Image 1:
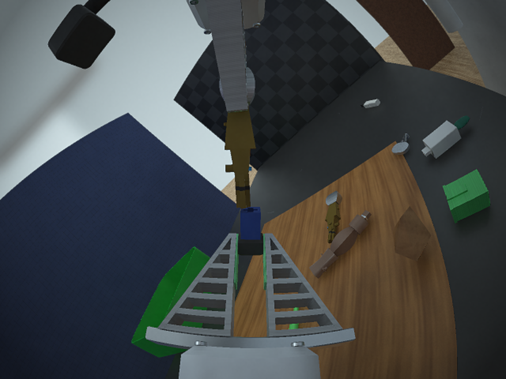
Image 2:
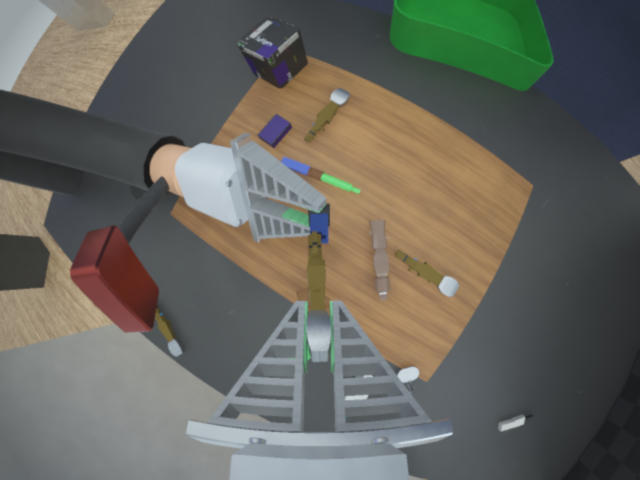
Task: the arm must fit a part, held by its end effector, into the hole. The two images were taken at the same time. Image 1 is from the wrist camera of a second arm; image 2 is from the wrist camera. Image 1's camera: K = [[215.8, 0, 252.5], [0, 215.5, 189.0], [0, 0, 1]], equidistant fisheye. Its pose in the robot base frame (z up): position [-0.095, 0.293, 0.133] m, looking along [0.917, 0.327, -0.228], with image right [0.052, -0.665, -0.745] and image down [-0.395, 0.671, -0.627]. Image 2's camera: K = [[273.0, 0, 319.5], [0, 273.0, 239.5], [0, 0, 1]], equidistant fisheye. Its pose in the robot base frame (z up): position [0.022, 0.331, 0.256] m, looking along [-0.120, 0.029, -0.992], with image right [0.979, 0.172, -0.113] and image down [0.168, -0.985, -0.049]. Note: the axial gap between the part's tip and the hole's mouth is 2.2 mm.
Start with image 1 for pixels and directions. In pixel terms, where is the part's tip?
(243, 207)

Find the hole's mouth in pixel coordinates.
(250, 209)

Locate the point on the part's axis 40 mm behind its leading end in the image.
(239, 126)

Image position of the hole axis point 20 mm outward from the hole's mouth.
(250, 171)

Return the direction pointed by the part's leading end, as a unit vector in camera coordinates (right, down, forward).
[0.05, 0.99, 0.16]

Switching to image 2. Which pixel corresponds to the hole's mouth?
(319, 237)

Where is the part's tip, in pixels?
(314, 235)

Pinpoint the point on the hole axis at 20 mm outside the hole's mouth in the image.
(319, 264)

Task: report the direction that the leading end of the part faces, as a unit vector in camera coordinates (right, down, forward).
[-0.04, -0.68, 0.73]

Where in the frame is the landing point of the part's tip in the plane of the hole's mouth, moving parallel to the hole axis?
(314, 233)

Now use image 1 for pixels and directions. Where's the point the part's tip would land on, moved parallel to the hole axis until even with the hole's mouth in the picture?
(243, 211)

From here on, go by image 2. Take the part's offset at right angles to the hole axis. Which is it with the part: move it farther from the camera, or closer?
Move it farther from the camera, 3.3 mm.

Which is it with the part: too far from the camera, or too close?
Too close to the camera, 3.3 mm.

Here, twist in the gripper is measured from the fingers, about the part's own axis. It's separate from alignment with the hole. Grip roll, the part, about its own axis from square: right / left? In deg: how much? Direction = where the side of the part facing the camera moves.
0°

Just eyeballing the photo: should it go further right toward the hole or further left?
It should go further right.

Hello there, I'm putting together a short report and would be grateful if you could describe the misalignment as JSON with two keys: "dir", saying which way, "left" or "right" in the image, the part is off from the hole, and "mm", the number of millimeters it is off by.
{"dir": "left", "mm": 2.8}

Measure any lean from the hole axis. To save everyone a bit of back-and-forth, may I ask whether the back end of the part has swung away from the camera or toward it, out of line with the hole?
Toward

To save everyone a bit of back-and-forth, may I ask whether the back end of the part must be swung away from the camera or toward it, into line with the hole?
Away

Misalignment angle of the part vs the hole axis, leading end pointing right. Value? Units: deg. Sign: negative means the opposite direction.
-2

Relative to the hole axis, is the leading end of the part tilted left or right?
Left
